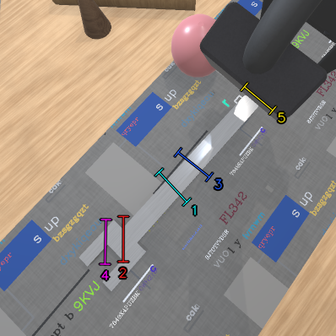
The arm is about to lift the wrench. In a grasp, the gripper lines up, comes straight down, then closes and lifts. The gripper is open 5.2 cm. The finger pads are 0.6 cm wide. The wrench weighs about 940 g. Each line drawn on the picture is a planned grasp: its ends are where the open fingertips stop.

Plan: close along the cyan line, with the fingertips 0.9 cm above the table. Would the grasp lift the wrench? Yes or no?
Yes
